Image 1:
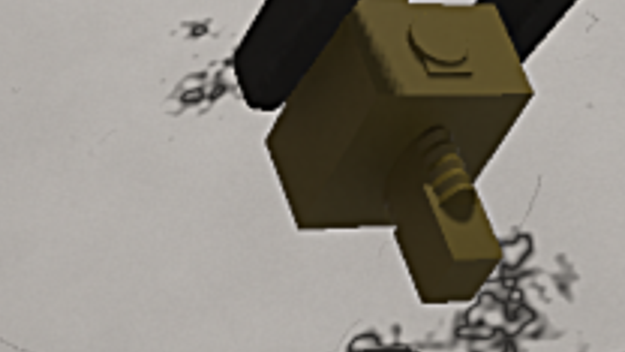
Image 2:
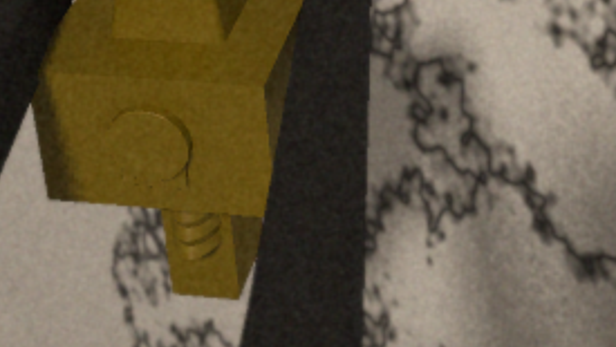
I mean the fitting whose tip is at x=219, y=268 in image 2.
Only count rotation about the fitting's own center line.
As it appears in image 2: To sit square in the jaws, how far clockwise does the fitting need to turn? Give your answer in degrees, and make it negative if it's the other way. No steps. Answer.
-9.4
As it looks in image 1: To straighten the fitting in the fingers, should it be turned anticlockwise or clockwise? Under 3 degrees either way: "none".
clockwise
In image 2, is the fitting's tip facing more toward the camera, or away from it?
away
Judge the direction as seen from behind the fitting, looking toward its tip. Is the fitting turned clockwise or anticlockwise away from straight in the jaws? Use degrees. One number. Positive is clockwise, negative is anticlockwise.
9.4
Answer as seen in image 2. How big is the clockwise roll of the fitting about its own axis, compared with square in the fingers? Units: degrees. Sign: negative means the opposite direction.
9.4
